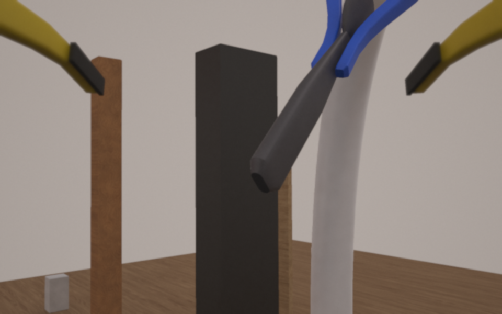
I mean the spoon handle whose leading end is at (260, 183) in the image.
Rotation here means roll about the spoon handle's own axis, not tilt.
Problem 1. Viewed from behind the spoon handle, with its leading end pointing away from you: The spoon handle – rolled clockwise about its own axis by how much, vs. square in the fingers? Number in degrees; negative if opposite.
15

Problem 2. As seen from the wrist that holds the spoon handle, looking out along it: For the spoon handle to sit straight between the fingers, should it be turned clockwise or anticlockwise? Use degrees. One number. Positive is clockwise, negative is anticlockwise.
-15
